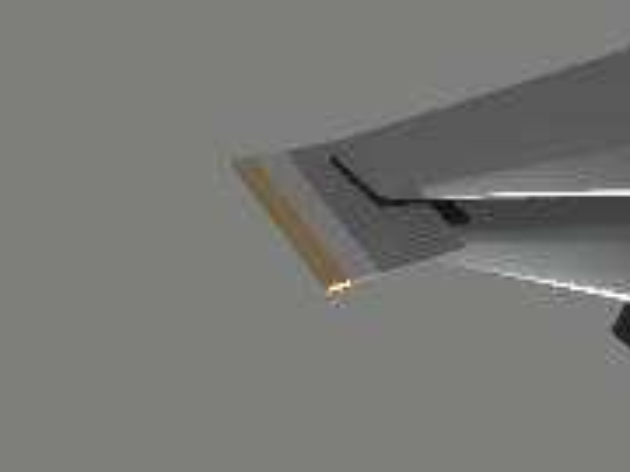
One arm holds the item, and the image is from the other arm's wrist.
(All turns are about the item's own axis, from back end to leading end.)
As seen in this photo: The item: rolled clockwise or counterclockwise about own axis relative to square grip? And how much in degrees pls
11° clockwise
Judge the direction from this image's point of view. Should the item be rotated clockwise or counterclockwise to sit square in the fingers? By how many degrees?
11° counterclockwise
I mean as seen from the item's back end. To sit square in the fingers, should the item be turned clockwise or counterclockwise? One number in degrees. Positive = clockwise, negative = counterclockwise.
11
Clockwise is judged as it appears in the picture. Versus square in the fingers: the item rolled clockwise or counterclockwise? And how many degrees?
11° clockwise
